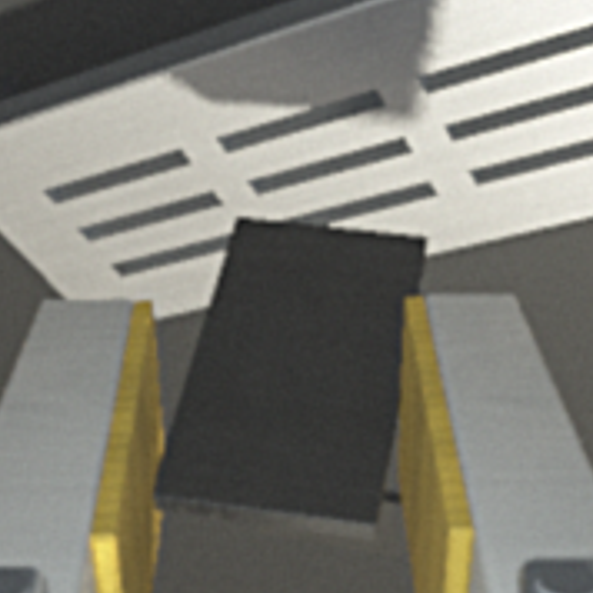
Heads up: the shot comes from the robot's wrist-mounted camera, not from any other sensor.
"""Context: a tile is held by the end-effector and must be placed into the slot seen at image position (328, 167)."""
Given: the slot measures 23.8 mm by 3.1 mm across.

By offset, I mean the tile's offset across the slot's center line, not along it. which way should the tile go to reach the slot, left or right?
left
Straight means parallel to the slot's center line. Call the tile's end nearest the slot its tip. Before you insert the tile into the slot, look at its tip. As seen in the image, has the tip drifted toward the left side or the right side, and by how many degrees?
The right side, 3 degrees
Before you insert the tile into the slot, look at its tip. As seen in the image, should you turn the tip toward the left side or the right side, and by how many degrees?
The left side, 3 degrees
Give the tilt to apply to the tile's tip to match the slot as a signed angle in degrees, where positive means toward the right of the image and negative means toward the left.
-3°
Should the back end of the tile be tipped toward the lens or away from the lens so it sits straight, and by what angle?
Away from the lens, 4°
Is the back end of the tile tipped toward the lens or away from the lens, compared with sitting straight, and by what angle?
Toward the lens, 4°
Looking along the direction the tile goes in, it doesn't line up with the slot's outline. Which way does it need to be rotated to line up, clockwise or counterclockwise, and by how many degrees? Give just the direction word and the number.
counterclockwise 25
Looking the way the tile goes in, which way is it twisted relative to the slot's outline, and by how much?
Clockwise, 25°
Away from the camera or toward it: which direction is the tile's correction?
Away from the camera.
